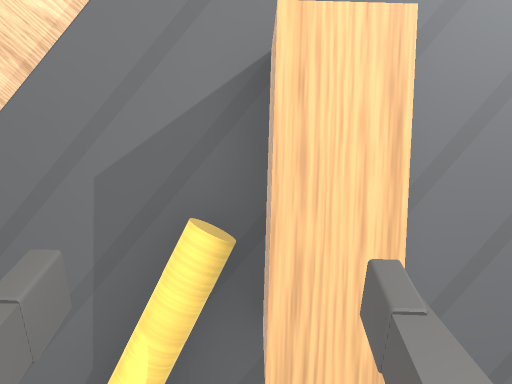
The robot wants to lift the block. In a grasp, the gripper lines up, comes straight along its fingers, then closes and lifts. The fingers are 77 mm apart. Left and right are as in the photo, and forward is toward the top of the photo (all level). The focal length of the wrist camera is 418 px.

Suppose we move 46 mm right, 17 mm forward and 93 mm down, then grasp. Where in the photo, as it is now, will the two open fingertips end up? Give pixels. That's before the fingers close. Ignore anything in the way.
(249, 193) and (409, 198)

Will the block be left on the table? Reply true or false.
false
